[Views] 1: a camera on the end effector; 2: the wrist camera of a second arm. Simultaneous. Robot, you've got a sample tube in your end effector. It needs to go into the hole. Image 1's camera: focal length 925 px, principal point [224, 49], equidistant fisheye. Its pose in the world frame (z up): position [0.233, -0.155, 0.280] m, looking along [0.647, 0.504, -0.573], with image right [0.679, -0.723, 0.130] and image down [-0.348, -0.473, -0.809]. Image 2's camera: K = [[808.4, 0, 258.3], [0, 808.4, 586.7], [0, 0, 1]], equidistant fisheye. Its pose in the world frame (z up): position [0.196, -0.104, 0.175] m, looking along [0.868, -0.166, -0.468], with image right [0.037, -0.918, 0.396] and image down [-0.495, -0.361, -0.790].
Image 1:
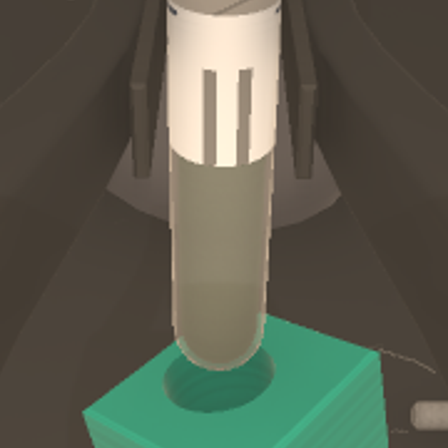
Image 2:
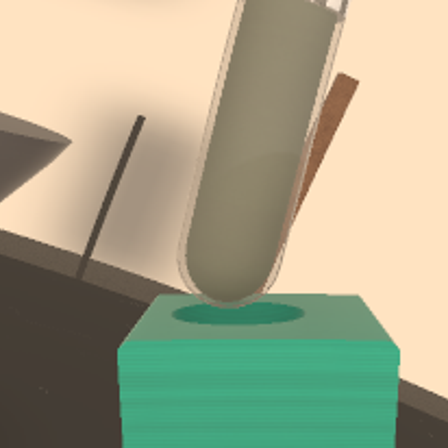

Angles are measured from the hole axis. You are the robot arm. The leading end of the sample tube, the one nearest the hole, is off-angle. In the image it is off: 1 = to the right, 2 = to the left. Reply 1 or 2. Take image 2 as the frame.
2
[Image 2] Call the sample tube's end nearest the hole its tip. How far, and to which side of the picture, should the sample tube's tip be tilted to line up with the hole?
13° to the right
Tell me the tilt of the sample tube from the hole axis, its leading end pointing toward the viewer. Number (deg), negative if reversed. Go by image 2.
0
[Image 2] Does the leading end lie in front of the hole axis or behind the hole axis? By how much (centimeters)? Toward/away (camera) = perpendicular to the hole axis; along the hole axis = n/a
behind, 0.36 cm
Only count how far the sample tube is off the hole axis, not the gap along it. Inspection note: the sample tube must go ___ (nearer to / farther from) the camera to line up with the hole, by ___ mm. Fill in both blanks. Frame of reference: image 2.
Nearer to, 3.6 mm
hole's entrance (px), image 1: [218, 374]
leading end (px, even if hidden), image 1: [218, 355]
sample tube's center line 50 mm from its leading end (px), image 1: [222, 101]
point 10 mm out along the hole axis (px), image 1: [207, 327]
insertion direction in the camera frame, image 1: [0.17, 0.93, 0.33]
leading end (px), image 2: [217, 305]
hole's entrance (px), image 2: [238, 312]
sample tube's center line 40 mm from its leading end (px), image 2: [284, 35]
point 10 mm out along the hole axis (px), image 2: [237, 241]
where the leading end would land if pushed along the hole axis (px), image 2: [217, 308]
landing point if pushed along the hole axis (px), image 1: [218, 357]
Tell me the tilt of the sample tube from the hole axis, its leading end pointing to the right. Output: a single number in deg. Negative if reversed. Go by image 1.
-9
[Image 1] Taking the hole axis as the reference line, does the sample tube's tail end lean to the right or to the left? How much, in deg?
right, 9 degrees
